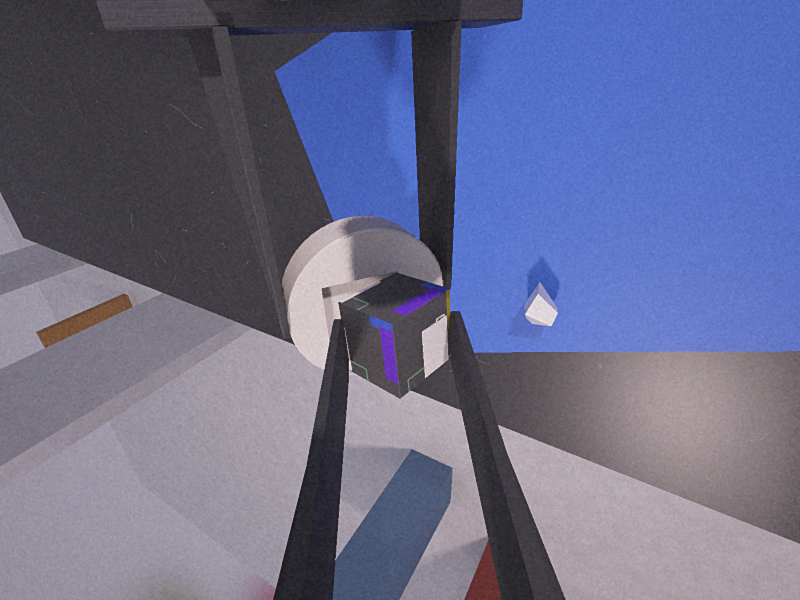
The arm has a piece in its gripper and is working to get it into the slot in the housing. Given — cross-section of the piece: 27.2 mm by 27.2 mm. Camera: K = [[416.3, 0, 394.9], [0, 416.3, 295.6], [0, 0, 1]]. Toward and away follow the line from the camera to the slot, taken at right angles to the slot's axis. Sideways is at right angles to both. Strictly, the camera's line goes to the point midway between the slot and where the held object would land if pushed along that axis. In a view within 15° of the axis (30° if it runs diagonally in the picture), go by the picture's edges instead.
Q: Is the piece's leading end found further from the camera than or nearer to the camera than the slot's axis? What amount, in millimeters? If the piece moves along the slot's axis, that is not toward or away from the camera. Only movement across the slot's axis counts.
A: 2.0 mm nearer

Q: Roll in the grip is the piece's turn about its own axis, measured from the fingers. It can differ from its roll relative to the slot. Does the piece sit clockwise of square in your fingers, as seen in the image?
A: No

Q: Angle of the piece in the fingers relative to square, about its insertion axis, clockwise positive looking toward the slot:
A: -2°

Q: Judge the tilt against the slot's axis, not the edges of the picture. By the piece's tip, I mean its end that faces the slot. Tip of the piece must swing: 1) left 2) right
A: 2

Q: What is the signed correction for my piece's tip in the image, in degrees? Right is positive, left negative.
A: 24°

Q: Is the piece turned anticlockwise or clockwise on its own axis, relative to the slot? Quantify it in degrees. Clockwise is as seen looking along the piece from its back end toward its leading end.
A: 1° anticlockwise
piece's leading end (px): [372, 320]
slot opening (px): [364, 313]
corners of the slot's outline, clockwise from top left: [321, 288], [398, 270], [401, 335], [331, 354]
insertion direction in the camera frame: [-0.38, -0.44, 0.81]
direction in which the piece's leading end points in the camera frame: [-0.73, -0.25, 0.64]
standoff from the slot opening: 9.4 mm
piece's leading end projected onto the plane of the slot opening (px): [364, 308]
